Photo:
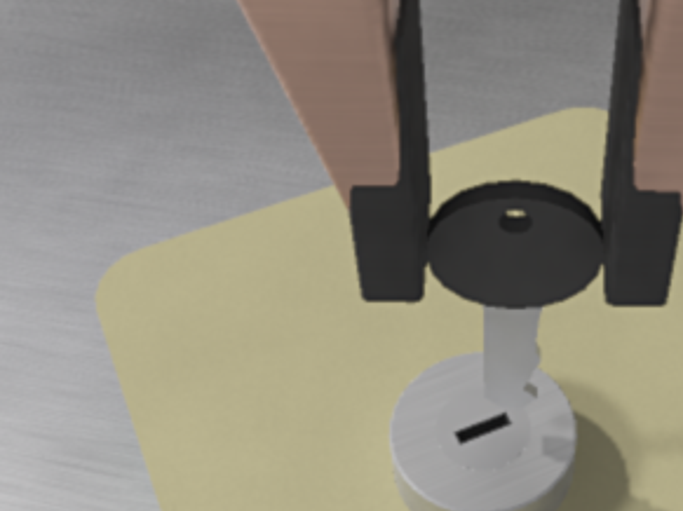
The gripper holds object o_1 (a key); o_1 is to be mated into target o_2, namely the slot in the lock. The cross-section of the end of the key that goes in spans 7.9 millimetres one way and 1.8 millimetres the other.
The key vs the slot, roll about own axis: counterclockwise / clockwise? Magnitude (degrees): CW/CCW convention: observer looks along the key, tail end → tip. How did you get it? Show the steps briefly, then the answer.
Across its tip, its midline runs from (504, 403) to (520, 403)
Matched to the slot, that would run from (504, 406) to (519, 400)
So it's rolled about 26° clockwise
Final answer: clockwise, 26°
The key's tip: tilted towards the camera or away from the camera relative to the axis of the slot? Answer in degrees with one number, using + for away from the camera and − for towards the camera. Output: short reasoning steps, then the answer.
If it were straight, the key would be seen about 31° from end-on
It's seen about 31° from end-on
Its tail end leans 31 - 31 = 0°
Final answer: 0
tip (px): (512, 403)
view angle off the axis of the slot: 30°
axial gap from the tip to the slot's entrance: 6.1 mm
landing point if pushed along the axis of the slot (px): (511, 425)
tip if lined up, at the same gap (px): (482, 406)
